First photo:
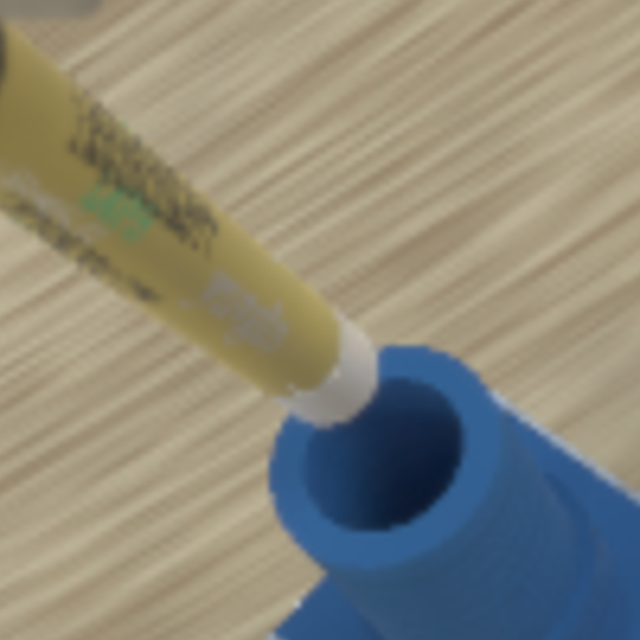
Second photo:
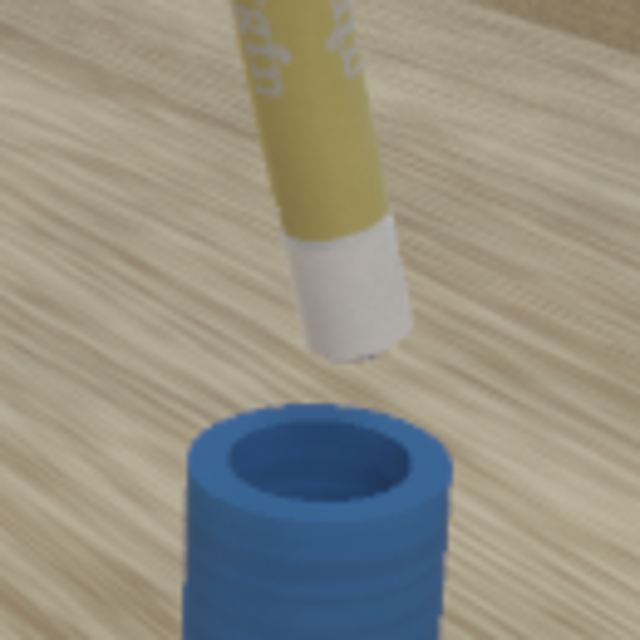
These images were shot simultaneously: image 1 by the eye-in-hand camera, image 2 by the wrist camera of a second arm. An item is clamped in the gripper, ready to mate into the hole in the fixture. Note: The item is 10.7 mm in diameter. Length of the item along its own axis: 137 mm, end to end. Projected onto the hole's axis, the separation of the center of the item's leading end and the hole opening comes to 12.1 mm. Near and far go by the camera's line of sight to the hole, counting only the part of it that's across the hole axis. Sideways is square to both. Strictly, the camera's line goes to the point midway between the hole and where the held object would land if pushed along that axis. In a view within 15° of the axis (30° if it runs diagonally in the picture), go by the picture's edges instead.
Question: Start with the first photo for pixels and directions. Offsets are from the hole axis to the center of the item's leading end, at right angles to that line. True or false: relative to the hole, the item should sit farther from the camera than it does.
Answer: False

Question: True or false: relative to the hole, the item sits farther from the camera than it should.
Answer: True

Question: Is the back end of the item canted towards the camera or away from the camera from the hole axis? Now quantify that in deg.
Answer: 13.4 degrees towards
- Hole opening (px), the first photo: (382, 454)
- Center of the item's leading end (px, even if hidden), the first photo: (331, 375)
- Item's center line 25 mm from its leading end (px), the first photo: (252, 314)
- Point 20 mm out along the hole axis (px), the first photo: (317, 370)
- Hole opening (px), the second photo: (320, 459)
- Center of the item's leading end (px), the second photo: (360, 339)
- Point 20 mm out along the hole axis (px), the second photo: (330, 271)
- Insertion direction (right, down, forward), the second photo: [-0.09, 0.93, 0.35]
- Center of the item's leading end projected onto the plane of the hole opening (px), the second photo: (354, 450)
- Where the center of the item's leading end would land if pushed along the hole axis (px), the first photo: (369, 425)
